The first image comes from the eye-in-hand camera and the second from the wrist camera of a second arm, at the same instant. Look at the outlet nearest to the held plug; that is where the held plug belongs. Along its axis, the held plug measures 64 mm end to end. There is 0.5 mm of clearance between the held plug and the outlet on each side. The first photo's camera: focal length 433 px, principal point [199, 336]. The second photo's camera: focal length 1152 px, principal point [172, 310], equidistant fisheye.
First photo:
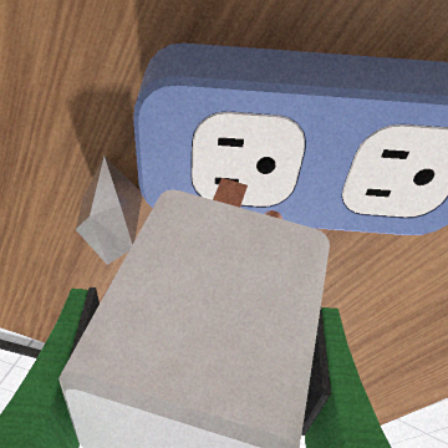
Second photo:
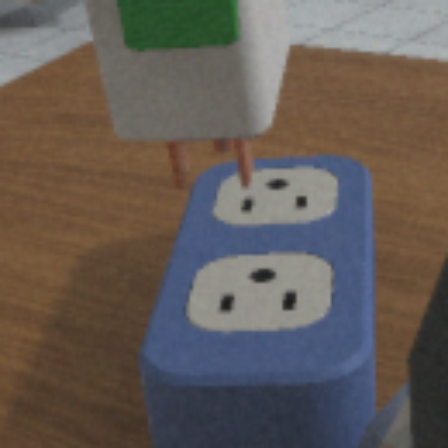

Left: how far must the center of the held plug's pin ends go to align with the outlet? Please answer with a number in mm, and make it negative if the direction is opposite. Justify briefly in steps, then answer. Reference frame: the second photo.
Tip at [219, 164], outlet at [260, 289]
Gap along the axis ≈ 28.1 mm
Pushed straight in, it lands at [234, 289]
Its miss has a component of 25.1 px left
Scale that way ≈ 4.87 px/mm
Offset = 25.1 / 4.87 = 5.2 mm
So: -5.2

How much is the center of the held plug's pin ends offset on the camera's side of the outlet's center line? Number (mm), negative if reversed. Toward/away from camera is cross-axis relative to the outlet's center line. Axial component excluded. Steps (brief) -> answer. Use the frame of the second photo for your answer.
The second photo: tip at [219, 164], outlet at [260, 289]
The first photo: tip at [249, 210], outlet at [246, 164]
Let g be the gap along the axis, d the offset away from the second photo's camera, and s the offset to the right in the second photo
s ≈ -5.2 mm
In the second photo it looks 25.1 mm out along the axis: 0.87 g + 0.49 d + 0.01 s = 25.1
In the first photo it looks 1.0 mm across the axis (right is positive): 1.0 d + 0.02 s = 1.0
Solving: g = 28.3 mm, d = 1.1 mm
So: -1.1

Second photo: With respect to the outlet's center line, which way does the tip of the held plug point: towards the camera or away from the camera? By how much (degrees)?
Away, 12°

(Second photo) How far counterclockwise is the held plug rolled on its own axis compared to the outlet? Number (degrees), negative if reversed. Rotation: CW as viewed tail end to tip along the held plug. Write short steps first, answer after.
Across its tip, its midline runs from [184, 165] to [255, 163]
Matched to the outlet, that would run from [184, 166] to [255, 161]
So it's rolled about 5° clockwise
So: -5

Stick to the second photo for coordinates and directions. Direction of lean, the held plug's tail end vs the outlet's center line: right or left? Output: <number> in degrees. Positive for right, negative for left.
-2

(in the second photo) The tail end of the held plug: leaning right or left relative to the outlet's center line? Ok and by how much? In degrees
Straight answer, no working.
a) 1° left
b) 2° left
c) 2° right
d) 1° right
b
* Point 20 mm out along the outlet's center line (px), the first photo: [245, 207]
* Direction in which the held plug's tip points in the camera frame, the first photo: [0.27, -0.77, 0.58]
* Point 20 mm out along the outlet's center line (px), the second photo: [250, 201]
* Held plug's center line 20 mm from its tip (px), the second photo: [204, 76]
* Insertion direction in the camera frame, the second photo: [0.13, 0.86, 0.49]
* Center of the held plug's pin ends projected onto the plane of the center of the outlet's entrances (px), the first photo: [249, 147]

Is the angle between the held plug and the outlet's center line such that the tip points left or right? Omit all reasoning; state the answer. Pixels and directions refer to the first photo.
Right
